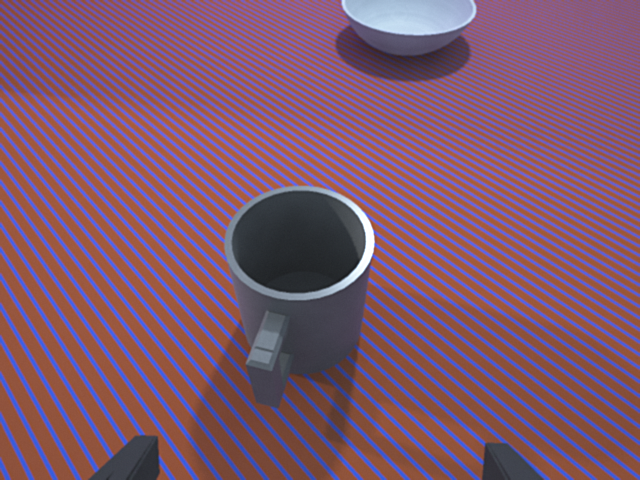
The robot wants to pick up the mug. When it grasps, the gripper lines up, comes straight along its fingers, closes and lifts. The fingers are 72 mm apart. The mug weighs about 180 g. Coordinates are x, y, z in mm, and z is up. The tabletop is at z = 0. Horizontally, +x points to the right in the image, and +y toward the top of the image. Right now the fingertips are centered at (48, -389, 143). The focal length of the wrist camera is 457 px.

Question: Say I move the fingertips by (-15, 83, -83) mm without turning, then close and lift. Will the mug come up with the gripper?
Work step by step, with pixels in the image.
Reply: Open fingertips: (214, 319) and (364, 322)
Their height above the table: 59 mm
Way in: clear.
The fingers overlap it by 17 mm from their tips.
Width at the pads: 31 mm
Once gripped, the pads press on it head-on.
Weight: about 180 g
Center of mass: (298, 297)
The pads can hold that.
Answer: Yes.
